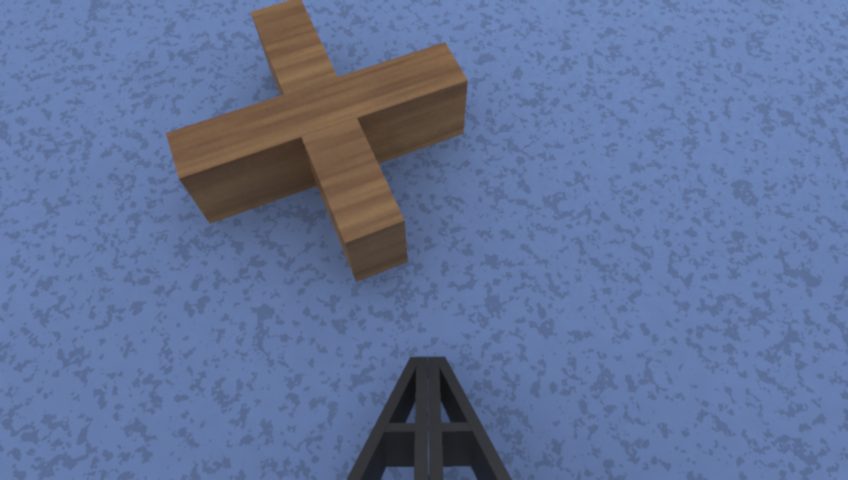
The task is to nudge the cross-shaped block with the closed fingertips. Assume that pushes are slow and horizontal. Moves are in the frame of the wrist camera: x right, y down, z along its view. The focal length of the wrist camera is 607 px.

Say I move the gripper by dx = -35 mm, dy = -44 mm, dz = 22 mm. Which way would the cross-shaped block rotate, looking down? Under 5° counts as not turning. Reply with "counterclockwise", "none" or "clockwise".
clockwise

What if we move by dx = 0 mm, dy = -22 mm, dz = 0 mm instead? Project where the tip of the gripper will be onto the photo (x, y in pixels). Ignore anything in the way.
(427, 285)

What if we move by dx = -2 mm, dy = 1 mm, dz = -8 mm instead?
(421, 385)
